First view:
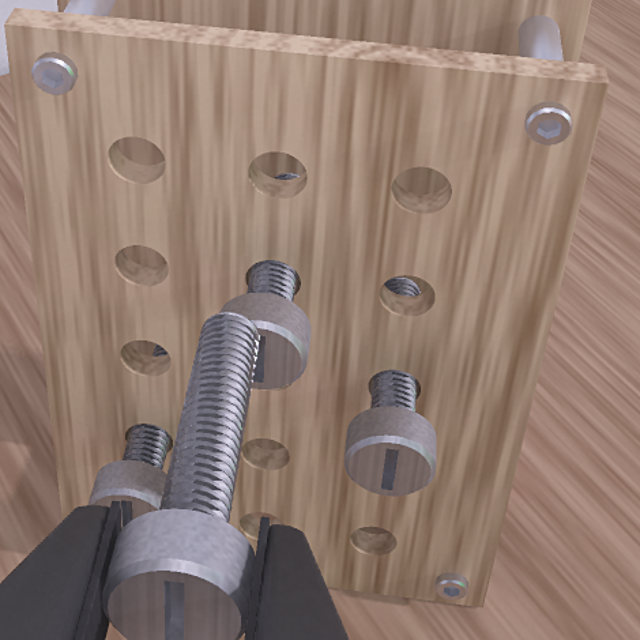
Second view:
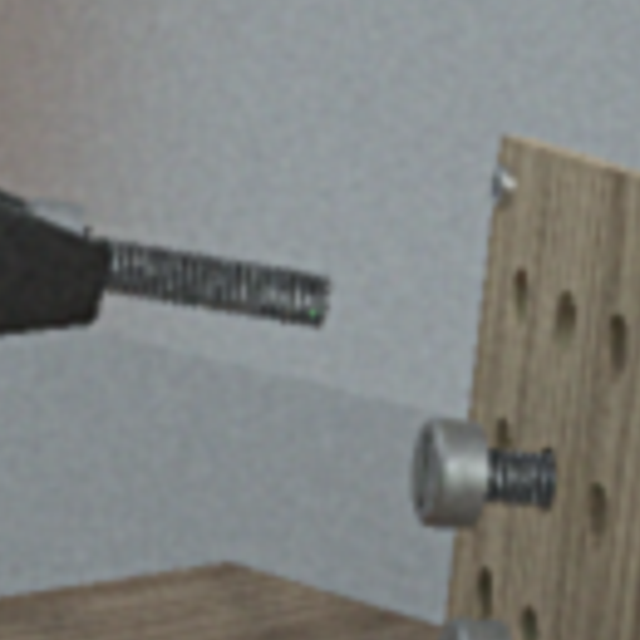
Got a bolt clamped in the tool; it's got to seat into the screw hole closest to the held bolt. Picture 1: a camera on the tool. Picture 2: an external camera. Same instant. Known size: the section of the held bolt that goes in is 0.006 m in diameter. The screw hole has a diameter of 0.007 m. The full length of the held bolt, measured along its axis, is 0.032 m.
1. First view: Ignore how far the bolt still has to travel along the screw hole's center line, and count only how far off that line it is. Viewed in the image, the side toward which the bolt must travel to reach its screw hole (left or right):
Right
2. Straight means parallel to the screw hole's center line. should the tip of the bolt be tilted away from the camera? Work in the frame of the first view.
no
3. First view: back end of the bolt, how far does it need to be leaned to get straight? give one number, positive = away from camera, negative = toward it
+5°
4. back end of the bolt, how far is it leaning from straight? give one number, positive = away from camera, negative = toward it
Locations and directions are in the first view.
-5°
